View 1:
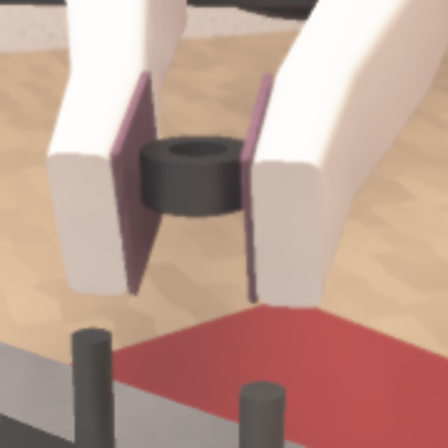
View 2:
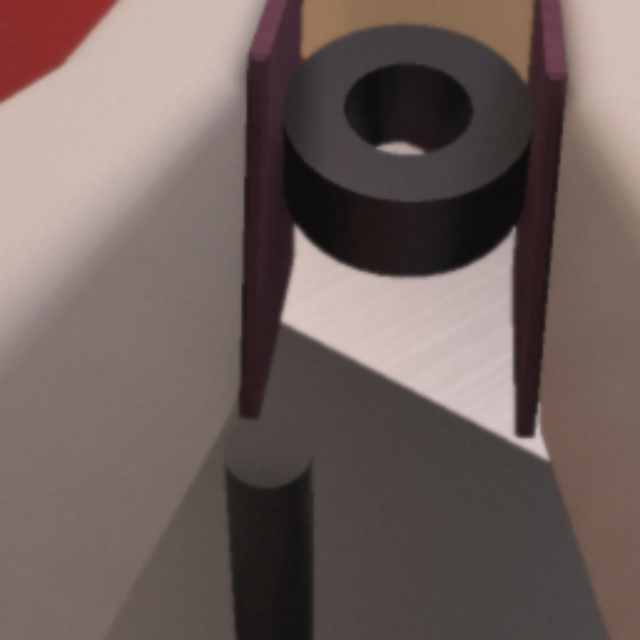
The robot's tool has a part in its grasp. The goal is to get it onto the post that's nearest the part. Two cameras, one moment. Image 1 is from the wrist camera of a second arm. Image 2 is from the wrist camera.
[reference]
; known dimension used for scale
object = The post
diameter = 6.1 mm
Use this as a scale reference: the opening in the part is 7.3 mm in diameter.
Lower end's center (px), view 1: (197, 201)
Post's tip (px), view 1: (262, 390)
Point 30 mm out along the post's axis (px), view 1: (267, 167)
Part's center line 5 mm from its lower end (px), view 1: (197, 161)
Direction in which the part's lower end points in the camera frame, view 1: [0.03, 0.92, 0.40]
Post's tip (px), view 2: (268, 448)
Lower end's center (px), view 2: (404, 187)
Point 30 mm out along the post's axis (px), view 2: (257, 139)
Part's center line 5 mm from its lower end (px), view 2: (407, 127)
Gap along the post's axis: 25.6 mm
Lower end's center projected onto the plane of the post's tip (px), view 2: (393, 443)
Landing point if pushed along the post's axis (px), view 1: (197, 388)
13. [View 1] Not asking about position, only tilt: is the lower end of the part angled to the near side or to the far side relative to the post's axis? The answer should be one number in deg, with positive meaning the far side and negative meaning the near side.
0
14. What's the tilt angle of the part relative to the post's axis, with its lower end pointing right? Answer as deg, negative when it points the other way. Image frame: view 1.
0
